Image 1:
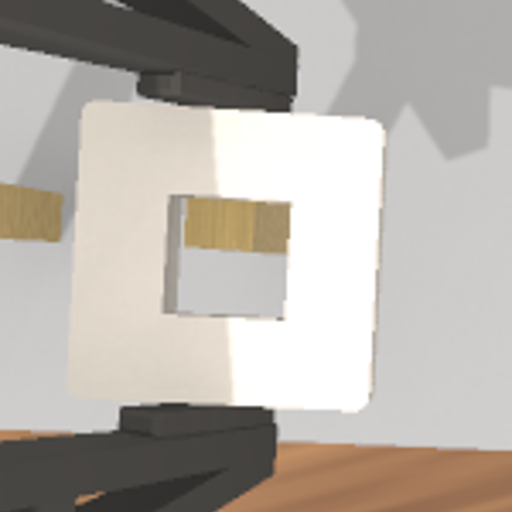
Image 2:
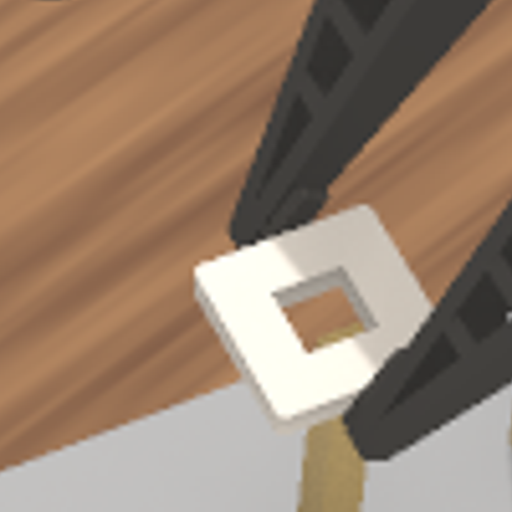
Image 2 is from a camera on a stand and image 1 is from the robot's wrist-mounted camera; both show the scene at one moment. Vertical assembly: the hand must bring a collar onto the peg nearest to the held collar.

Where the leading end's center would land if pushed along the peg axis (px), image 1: (238, 258)
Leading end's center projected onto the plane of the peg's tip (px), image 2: (322, 330)

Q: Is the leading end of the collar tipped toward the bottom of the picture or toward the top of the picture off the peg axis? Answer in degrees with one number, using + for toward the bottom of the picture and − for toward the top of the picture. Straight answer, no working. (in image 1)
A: 0
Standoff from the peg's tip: 0.2 mm

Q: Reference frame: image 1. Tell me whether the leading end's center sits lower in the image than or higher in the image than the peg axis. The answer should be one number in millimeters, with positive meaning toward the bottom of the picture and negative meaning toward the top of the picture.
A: 3.8
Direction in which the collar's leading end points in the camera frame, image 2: [-0.03, 0.63, 0.78]
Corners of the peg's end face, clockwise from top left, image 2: (316, 337), (359, 322), (380, 357), (338, 373)
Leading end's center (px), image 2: (322, 330)

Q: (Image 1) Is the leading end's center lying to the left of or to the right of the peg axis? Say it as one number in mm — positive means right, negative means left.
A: 1.6
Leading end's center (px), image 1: (238, 258)
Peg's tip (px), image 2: (348, 347)
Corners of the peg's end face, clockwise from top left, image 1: (187, 179), (256, 183), (252, 250), (183, 247)
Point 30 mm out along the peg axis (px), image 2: (365, 209)
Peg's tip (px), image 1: (220, 215)
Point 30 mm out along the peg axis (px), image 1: (111, 192)
